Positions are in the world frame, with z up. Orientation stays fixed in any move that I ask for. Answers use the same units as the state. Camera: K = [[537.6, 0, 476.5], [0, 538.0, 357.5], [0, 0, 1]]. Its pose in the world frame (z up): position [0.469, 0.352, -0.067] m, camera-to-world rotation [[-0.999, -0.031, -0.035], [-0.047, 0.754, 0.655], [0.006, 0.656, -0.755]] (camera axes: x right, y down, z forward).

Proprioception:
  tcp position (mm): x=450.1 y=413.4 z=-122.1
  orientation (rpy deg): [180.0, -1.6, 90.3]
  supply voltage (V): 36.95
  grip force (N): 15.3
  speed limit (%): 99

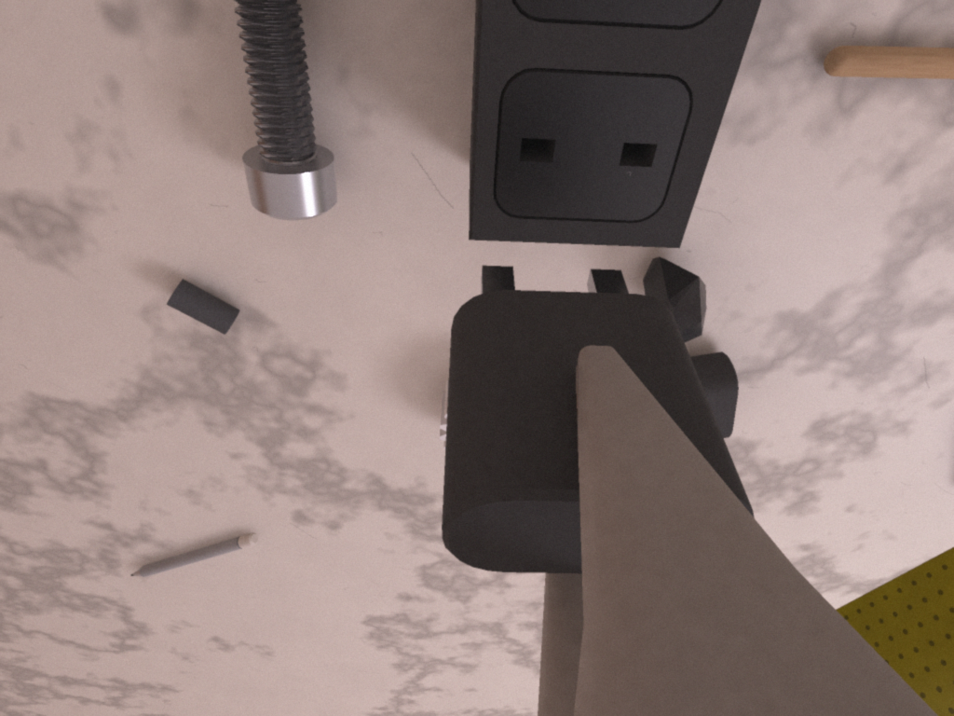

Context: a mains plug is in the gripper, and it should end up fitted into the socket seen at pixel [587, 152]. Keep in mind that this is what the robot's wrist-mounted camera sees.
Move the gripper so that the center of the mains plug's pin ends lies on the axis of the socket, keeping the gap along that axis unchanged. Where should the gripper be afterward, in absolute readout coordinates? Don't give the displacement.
x=441.8 y=396.4 z=-122.1

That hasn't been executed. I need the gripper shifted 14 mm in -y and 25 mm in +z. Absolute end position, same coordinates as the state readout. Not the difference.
x=450.1 y=399.4 z=-97.1
